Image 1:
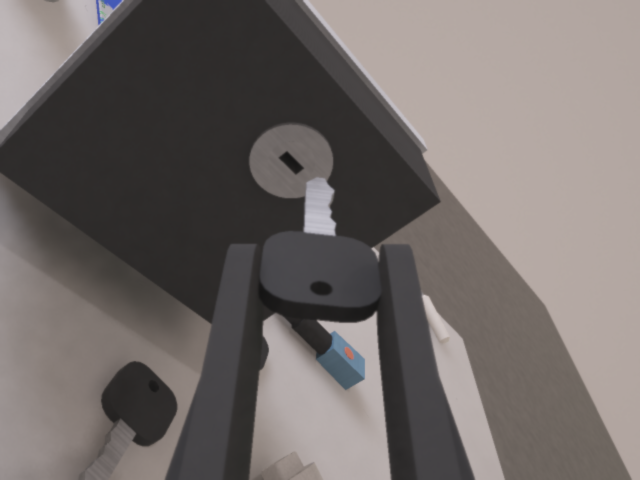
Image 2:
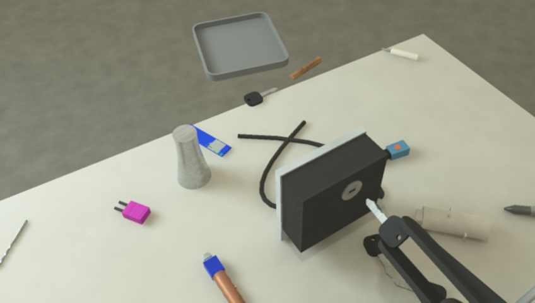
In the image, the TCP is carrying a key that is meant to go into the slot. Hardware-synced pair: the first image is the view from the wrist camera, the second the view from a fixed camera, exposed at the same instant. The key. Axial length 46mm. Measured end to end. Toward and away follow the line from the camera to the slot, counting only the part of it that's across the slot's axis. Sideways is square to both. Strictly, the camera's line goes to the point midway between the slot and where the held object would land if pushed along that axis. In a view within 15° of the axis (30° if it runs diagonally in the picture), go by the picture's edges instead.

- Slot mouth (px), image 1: x=291, y=162
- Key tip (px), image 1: x=319, y=182
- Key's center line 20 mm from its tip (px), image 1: x=319, y=228
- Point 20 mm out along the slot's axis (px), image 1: x=292, y=205
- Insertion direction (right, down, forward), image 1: [-0.05, -0.60, 0.80]
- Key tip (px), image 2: x=367, y=199
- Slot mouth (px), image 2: x=352, y=190
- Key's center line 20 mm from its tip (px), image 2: x=382, y=217
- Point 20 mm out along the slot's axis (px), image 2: x=367, y=206
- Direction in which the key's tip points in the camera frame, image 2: [-0.47, -0.65, 0.59]
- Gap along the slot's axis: 18.6 mm
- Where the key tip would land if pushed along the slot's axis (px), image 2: x=353, y=184
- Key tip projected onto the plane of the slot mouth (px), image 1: x=316, y=145
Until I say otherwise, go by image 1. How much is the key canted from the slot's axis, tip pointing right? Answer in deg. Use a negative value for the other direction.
3
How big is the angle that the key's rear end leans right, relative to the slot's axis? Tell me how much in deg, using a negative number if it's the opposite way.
-3
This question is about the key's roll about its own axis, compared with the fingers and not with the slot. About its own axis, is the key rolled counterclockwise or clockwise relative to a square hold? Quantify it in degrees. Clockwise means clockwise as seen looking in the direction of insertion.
8° clockwise
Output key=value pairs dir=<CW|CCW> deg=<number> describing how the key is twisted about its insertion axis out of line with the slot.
dir=CCW deg=42
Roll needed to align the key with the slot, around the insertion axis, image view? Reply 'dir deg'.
cw 42
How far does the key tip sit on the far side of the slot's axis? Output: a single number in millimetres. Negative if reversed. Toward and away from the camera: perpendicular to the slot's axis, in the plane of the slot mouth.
-4.8
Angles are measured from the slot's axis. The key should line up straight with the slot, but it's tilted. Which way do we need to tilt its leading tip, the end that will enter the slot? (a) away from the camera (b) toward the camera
b
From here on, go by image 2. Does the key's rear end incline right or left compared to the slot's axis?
Left
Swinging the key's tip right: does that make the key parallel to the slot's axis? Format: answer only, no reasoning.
No
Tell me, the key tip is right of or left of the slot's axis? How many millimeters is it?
4.4 mm right
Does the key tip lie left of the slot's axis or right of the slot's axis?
Right
